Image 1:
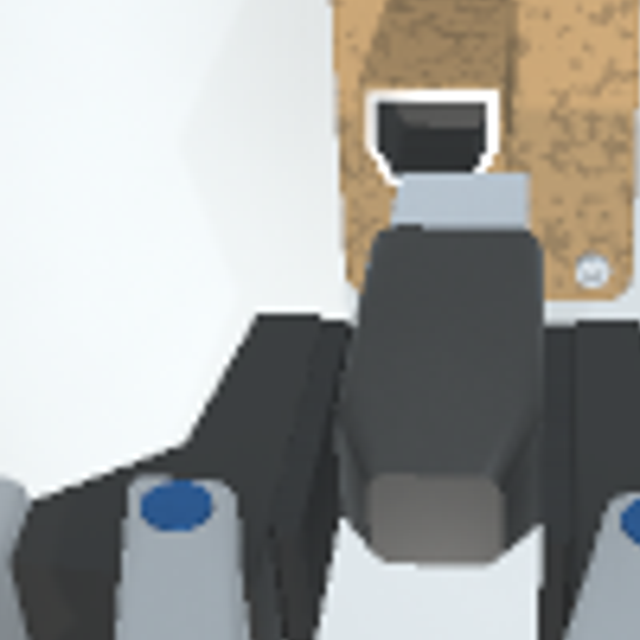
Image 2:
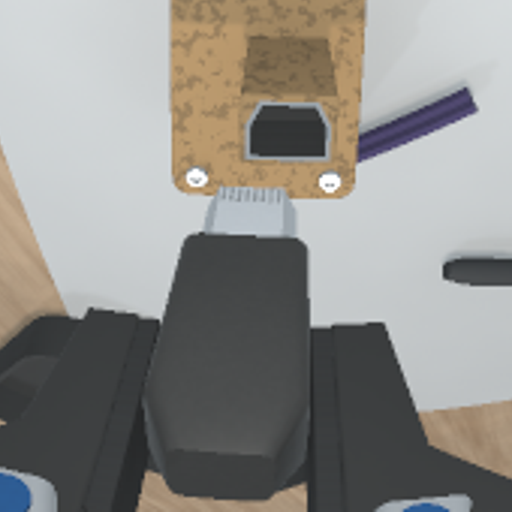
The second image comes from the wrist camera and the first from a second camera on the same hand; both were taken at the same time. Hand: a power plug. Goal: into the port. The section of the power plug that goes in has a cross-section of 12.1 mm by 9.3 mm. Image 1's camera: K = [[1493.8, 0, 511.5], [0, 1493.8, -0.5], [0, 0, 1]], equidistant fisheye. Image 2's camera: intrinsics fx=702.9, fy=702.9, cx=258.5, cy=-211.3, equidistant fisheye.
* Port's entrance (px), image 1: (432, 139)
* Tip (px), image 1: (465, 214)
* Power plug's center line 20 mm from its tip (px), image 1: (454, 325)
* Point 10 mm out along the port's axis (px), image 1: (424, 180)
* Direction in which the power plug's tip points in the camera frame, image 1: [0.02, -0.34, 0.94]
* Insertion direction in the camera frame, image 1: [0.03, -0.34, 0.94]
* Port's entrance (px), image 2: (288, 131)
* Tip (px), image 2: (251, 213)
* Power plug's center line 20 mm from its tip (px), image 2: (241, 304)
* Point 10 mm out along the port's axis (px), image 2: (288, 160)
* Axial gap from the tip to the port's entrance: 21.6 mm
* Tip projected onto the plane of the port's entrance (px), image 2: (258, 143)
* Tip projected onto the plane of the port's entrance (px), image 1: (476, 120)
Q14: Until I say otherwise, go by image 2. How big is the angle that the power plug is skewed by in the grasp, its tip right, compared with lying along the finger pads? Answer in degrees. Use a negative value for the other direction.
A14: 1
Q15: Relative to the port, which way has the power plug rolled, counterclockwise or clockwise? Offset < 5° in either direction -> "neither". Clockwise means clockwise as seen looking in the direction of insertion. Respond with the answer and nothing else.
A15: neither
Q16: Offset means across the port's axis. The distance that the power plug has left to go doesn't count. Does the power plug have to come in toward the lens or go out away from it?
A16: in
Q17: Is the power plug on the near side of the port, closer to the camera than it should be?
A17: No
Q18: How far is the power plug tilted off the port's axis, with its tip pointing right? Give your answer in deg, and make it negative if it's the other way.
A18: 1
